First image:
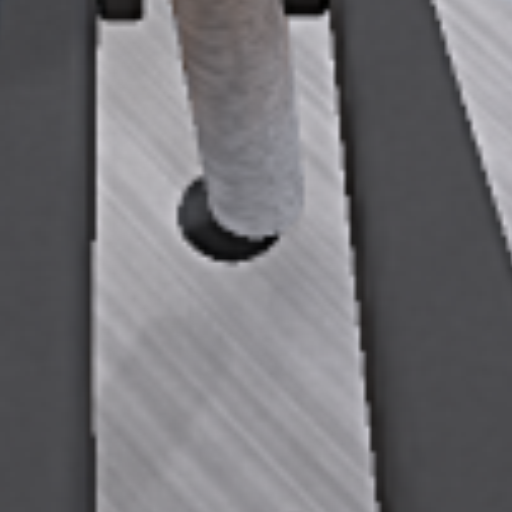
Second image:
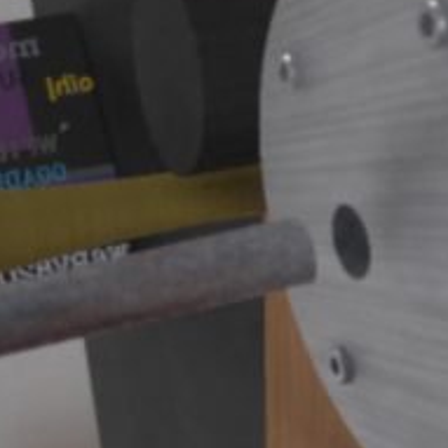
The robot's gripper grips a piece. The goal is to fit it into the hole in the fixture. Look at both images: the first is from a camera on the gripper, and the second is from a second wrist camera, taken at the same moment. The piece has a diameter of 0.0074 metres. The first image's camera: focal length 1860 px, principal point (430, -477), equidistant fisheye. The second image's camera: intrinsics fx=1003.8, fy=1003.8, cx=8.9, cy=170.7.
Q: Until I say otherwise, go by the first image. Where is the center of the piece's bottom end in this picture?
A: (256, 195)

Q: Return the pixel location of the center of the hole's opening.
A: (231, 214)

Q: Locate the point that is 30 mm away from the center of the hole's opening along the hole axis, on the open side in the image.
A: (223, 19)

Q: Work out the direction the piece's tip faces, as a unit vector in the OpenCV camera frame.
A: [-0.01, 0.73, 0.68]

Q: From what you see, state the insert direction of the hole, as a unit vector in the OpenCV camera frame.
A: [-0.07, 0.74, 0.67]

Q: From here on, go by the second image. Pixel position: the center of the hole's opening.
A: (350, 242)

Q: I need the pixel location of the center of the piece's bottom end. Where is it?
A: (300, 250)

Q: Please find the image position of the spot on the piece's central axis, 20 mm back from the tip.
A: (124, 291)

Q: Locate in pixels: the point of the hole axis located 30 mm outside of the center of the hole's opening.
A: (92, 290)

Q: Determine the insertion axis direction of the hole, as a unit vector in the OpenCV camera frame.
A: [0.98, -0.16, 0.14]

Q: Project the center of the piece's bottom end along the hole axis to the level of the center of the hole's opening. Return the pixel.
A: (361, 238)

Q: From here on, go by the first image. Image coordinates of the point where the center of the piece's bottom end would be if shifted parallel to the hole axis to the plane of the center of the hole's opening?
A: (257, 234)

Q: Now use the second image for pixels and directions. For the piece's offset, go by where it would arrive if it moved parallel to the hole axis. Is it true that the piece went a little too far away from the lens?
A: No

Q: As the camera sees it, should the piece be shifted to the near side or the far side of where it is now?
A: the far side

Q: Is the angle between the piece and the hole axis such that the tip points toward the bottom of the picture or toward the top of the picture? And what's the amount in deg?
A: 2 deg up

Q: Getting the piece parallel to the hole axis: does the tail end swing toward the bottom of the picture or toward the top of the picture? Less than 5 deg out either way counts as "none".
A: none

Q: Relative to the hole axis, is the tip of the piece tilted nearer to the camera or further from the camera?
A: Nearer

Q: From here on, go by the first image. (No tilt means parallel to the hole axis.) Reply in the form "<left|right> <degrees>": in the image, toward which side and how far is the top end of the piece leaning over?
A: left 3

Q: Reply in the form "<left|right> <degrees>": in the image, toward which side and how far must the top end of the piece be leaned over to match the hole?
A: right 3

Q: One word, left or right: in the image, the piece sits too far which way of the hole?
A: right

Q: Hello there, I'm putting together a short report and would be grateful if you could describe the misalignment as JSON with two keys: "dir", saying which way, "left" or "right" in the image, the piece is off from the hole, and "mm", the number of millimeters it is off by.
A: {"dir": "right", "mm": 2.0}

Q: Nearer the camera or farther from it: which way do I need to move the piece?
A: Farther from it.

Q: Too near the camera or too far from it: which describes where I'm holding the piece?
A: Too near the camera.
